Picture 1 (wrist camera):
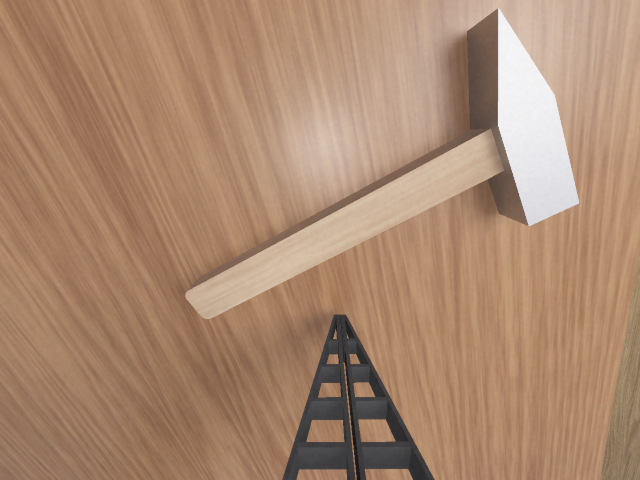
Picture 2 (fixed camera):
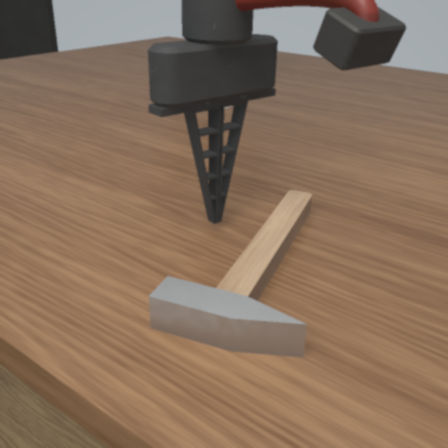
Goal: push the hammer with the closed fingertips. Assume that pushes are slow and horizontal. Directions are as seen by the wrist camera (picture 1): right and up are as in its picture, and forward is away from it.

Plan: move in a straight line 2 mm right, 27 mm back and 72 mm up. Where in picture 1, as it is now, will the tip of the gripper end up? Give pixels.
(347, 198)

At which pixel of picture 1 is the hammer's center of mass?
(492, 154)

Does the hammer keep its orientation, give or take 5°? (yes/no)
no

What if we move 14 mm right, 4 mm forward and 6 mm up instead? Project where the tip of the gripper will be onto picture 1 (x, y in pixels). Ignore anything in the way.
(360, 308)

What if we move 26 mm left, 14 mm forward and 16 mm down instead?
(299, 336)

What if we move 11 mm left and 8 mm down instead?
(322, 332)

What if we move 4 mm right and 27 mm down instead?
(346, 363)

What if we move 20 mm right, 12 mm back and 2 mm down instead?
(375, 329)

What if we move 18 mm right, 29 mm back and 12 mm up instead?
(377, 312)
